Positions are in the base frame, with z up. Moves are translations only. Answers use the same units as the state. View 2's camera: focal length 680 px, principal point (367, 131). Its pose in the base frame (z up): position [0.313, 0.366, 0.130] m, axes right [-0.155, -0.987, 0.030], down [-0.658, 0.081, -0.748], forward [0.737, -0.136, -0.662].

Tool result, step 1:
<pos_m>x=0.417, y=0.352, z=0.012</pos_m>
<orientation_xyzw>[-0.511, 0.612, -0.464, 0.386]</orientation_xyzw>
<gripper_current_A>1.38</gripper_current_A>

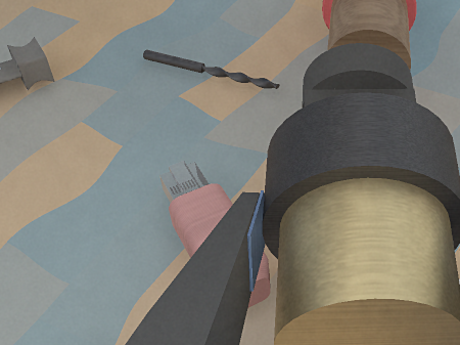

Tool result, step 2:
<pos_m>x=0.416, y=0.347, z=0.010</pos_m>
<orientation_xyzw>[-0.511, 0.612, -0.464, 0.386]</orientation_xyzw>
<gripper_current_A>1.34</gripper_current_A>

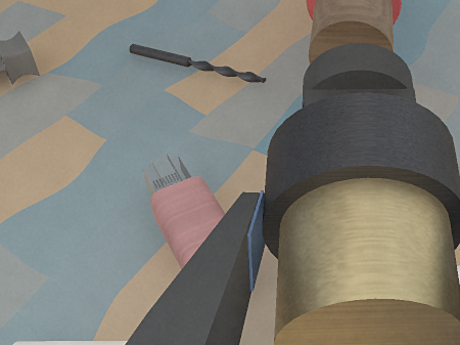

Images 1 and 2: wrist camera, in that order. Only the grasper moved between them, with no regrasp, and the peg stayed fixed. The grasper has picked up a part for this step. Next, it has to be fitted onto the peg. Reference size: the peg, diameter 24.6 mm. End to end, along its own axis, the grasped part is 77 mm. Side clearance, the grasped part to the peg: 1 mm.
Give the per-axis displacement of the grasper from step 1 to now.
x=-0.001, y=-0.005, z=-0.002

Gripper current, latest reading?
1.34 A

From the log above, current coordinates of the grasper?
x=0.416, y=0.347, z=0.010
